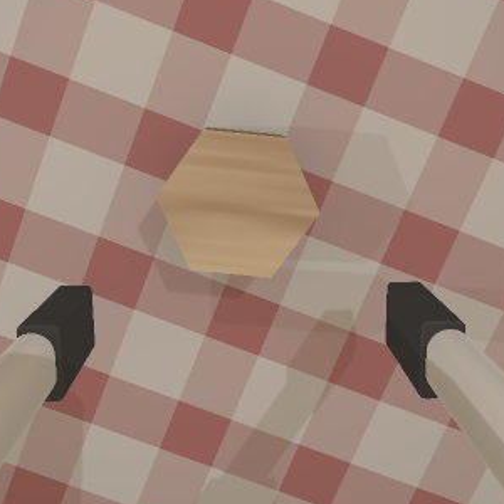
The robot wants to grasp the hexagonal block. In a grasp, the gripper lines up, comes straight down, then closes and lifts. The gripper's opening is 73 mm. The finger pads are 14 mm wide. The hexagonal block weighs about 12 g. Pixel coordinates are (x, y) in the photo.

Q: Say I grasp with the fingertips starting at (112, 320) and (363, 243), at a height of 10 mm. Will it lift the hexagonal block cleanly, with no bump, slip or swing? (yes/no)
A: no
